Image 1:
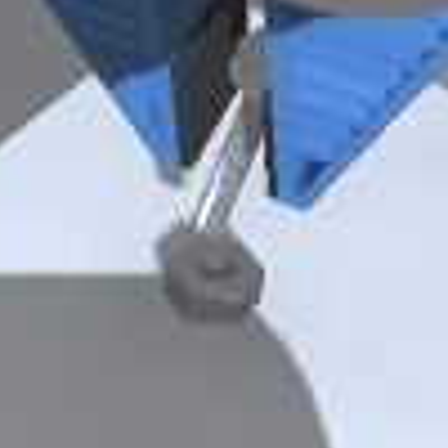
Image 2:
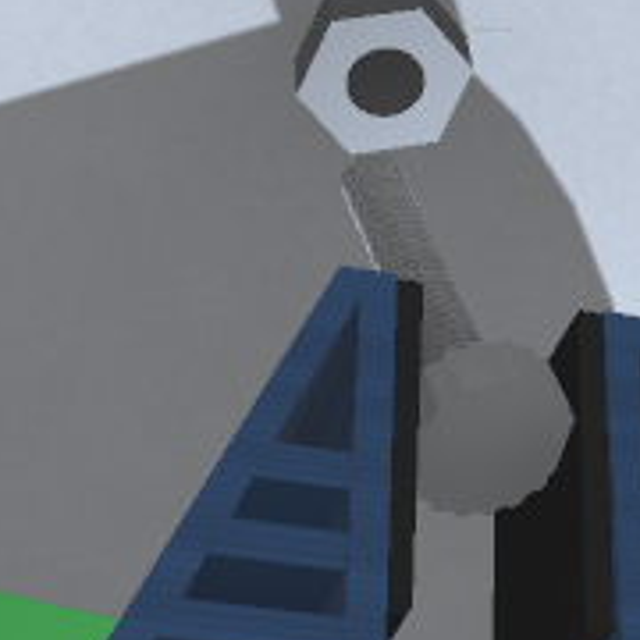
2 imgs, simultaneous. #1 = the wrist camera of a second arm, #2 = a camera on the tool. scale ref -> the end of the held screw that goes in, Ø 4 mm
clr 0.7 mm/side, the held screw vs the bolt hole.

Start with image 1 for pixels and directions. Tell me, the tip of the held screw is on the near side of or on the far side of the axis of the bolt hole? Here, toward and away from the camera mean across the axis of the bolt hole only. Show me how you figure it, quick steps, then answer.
Image 1: tip at [208, 223], bolt hole at [216, 265]
Image 2: tip at [369, 176], bolt hole at [385, 82]
Let g be the gap along the axis, d the offset away from image 1's camera, and s the offset to the right in image 1
s ≈ -1.7 mm
In image 1 it looks 4.8 mm out along the axis: 0.79 g + 0.62 d = 4.8
In image 2 it looks 5.8 mm out along the axis: 0.49 g - 0.87 d + 0.05 s = 5.8
Solving: g = 7.9 mm, d = -2.3 mm
Final answer: near side
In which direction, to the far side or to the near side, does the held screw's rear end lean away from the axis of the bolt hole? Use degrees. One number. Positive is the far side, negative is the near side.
-4
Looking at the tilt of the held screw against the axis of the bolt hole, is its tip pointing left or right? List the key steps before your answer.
Tip at [208, 223]
20 mm back along its center line: [260, 99]
If it were straight, that would be at [228, 85]
The difference has a component of 33.2 px right
At about 8.89 px/mm, that's 33.2 / 8.89 = 3.7 mm
Its rear end leans asin(3.7 / 20) = 11° that way, so its tip points left
Final answer: left
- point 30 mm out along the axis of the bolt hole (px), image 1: [247, 60]
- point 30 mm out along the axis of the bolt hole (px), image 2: [421, 346]
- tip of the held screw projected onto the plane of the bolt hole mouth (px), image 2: [362, 115]
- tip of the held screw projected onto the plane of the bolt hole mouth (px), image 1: [200, 275]
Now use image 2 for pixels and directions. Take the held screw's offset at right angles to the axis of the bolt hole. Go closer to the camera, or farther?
Closer.
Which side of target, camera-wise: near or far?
Far.
